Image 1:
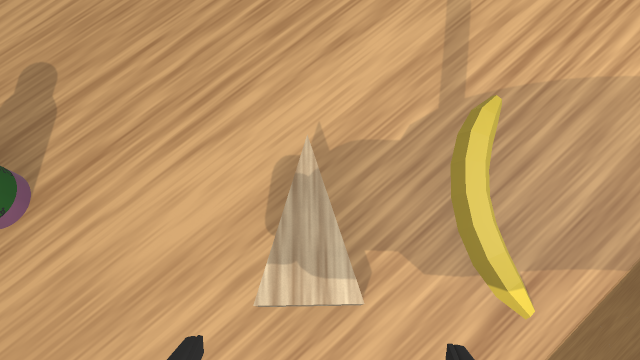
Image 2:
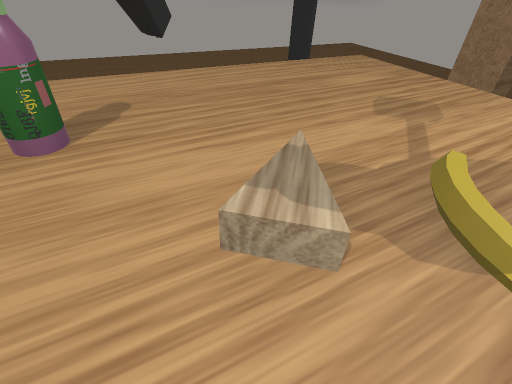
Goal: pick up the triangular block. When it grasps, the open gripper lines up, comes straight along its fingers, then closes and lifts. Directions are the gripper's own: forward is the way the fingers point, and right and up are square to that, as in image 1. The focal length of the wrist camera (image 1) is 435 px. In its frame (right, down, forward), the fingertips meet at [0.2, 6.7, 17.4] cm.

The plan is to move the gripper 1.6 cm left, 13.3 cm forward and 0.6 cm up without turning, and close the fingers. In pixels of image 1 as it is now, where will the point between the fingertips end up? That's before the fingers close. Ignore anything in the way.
[304, 212]

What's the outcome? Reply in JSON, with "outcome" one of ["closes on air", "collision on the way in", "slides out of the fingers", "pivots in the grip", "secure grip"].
{"outcome": "secure grip"}

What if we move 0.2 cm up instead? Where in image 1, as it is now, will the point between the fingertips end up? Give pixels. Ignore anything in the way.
[324, 342]

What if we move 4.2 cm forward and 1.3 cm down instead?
[325, 313]

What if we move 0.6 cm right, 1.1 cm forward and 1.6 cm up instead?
[339, 297]

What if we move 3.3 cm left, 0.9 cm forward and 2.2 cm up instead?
[243, 284]
